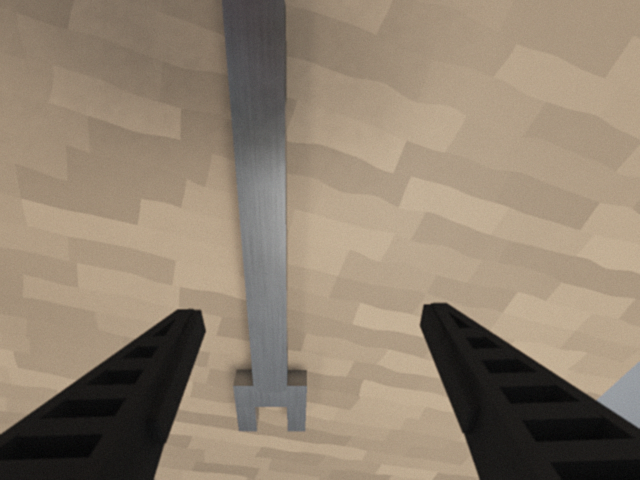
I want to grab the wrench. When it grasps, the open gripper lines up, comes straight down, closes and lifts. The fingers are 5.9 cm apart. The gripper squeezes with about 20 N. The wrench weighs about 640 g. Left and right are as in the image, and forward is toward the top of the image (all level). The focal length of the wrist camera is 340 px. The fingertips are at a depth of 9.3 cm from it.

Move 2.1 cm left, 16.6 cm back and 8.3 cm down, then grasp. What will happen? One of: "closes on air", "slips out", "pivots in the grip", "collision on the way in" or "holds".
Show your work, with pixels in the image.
Open fingertips: (244, 412) and (326, 410)
Their height above the table: 0.5 cm
Way in: a finger hits the wrench at (240, 426).
Answer: collision on the way in

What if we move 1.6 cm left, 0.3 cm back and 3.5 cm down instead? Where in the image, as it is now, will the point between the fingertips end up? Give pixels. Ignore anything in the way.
(267, 258)

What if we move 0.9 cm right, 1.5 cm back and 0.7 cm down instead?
(342, 336)

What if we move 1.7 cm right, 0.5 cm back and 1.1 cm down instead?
(366, 302)

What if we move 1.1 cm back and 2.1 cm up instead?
(315, 413)
